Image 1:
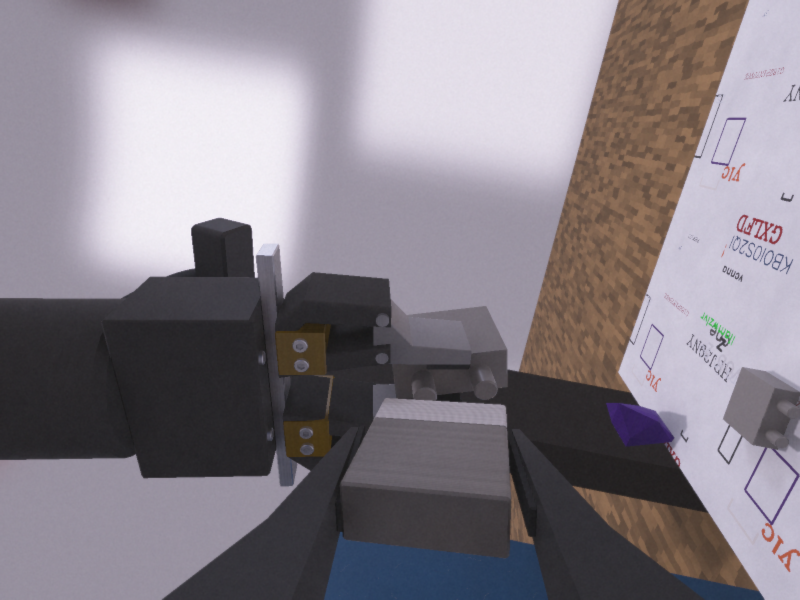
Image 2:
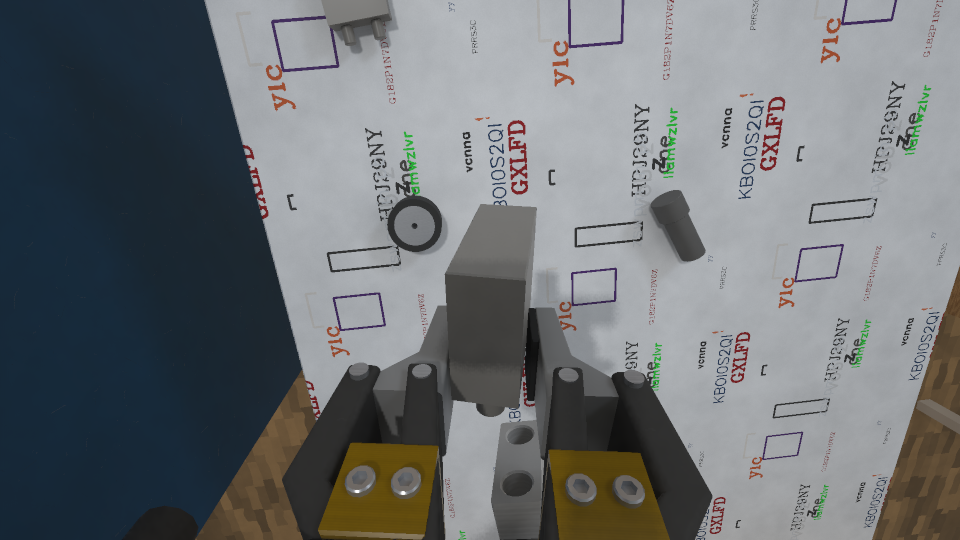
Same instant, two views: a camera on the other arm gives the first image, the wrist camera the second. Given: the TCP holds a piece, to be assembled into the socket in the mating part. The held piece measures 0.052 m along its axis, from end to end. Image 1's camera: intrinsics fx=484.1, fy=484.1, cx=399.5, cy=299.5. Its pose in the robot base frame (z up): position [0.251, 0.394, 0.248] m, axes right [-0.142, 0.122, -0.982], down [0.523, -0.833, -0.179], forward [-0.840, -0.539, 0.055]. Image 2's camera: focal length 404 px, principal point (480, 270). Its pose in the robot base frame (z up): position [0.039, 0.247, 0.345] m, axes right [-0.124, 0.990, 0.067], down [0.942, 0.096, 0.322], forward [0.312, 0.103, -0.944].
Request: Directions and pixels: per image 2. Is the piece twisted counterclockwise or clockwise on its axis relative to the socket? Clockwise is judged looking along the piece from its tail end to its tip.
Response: Clockwise
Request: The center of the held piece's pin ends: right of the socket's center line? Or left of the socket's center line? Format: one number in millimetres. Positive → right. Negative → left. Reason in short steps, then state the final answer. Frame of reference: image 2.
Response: Tip at (495, 379), socket at (518, 456)
Gap along the axis ≈ 28.9 mm
Pushed straight in, it lands at (511, 453)
Its miss has a component of 6.1 px left
Scale that way ≈ 2.91 px/mm
Offset = 6.1 / 2.91 = 2.1 mm
Final answer: -2.1
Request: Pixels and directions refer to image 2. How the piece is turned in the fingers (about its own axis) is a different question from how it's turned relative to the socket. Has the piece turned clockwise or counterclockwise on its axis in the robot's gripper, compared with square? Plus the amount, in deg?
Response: 7° clockwise
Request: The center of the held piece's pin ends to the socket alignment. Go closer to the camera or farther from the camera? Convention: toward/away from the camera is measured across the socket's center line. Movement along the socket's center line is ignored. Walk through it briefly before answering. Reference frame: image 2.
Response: Image 2: tip at (495, 379), socket at (518, 456)
Image 1: tip at (455, 394), socket at (443, 424)
Let g be the gap along the axis, d the offset away from image 2's camera, and s the offset to the right in image 2
s ≈ -2.1 mm
In image 2 it looks 23.8 mm out along the axis: 0.77 g + 0.63 d + 0.01 s = 23.8
In image 1 it looks 2.2 mm across the axis (right is positive): 1.0 d = 2.2
Solving: g = 29.1 mm, d = 2.2 mm
Final answer: Closer
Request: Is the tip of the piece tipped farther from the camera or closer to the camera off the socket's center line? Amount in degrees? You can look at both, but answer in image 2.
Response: 16° farther
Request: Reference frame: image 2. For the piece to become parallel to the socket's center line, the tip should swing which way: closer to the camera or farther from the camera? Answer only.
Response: Closer
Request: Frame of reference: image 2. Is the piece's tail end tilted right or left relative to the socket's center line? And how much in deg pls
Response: 10° right
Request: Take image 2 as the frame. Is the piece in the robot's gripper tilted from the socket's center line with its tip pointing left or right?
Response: Left
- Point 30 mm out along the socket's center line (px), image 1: (451, 387)
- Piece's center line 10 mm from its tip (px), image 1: (451, 379)
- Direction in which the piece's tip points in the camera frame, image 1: [0.05, 0.43, -0.90]
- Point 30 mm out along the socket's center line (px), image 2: (502, 378)
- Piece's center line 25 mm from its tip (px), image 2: (496, 317)
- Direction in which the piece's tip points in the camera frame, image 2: [0.00, 0.87, 0.48]
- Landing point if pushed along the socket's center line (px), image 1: (449, 431)
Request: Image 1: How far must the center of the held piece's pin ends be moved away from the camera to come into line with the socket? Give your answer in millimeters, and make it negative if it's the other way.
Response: -2.1
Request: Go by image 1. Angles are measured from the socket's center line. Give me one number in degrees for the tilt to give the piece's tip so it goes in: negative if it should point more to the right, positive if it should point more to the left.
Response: +15°
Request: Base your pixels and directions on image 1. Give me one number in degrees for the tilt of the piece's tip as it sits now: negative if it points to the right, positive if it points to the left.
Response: -15°
